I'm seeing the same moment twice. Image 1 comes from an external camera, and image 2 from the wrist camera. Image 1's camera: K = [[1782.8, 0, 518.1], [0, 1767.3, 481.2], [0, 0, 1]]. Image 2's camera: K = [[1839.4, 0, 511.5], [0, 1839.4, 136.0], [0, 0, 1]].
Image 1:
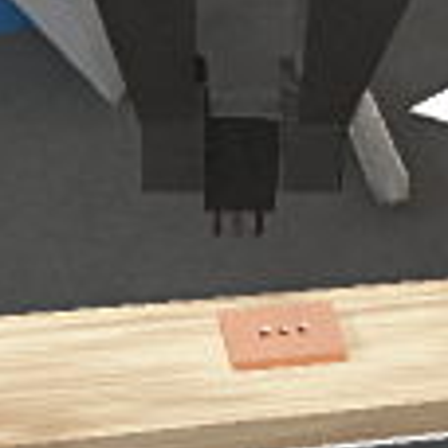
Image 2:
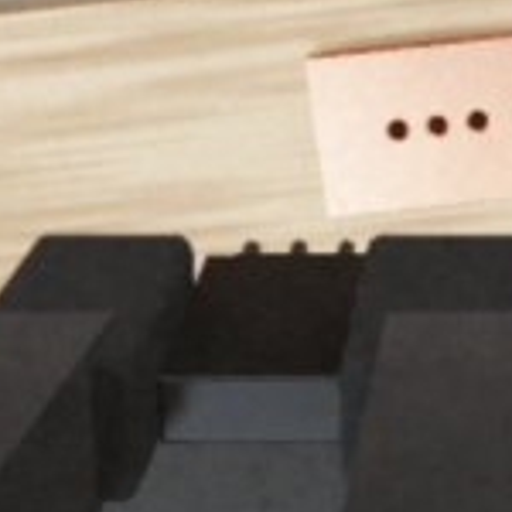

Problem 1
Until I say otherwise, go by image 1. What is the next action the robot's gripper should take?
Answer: Tilt the grasped part's rear end 2° away from the viewer, pivoting on its tip. Turn it 6° anticlockwise, as seen from its rear end. Shift the grasped part 8.9 mm to the right and 3.6 mm away from the viewer. Then push it straight in.
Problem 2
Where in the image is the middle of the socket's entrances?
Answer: (283, 331)
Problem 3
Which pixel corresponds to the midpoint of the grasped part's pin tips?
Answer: (237, 234)
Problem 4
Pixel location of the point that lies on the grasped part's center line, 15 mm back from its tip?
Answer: (241, 165)
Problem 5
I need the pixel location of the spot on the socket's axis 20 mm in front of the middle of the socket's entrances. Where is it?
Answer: (288, 246)
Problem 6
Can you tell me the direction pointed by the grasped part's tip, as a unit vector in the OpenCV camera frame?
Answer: [-0.16, 0.66, 0.73]
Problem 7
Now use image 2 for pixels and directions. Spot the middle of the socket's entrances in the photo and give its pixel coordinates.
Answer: (437, 126)
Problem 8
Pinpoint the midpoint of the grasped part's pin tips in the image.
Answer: (299, 248)
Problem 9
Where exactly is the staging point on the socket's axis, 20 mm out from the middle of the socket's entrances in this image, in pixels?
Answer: (427, 196)
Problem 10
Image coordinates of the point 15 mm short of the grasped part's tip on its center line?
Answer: (276, 331)
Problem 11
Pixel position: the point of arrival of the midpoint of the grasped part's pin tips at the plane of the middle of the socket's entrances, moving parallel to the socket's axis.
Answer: (331, 154)
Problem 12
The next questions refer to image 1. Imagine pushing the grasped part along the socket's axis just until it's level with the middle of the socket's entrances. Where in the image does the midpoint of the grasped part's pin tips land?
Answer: (233, 341)
